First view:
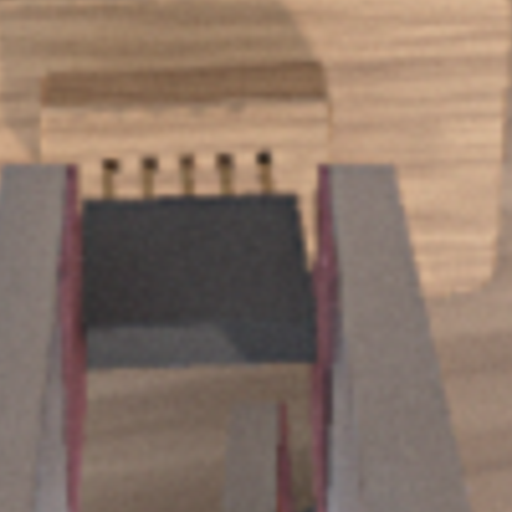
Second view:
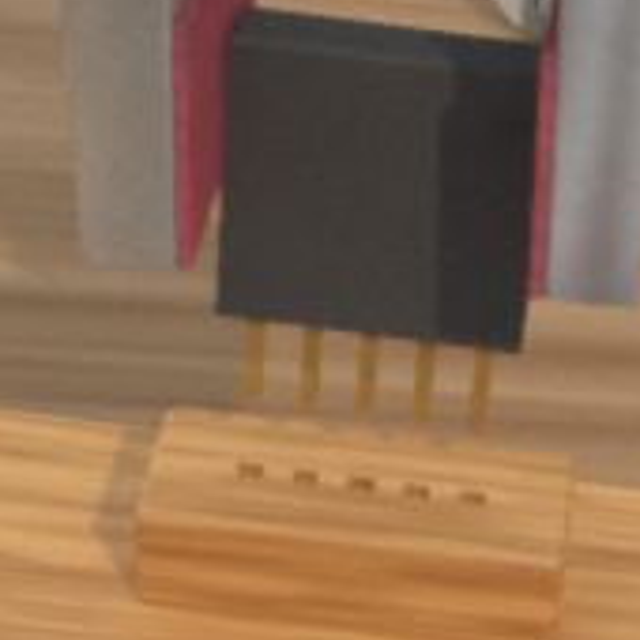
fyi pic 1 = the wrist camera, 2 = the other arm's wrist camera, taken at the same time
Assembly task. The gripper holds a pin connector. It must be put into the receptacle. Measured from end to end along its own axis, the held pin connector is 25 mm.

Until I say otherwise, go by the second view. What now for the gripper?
Shift the pin connector 1.6 mm closer to the camera. Then push it straight in.
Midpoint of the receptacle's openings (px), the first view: (187, 163)
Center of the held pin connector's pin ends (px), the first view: (186, 171)
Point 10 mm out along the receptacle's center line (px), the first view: (193, 224)
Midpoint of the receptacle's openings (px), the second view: (362, 481)
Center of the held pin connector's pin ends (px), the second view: (364, 414)
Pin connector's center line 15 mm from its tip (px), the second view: (381, 201)
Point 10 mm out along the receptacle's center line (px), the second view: (373, 344)
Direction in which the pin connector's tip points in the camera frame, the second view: [-0.10, 0.79, 0.60]
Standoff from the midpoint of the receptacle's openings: 3.9 mm
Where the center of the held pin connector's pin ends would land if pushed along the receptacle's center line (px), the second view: (360, 467)
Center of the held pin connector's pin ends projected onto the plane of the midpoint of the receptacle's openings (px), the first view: (184, 148)
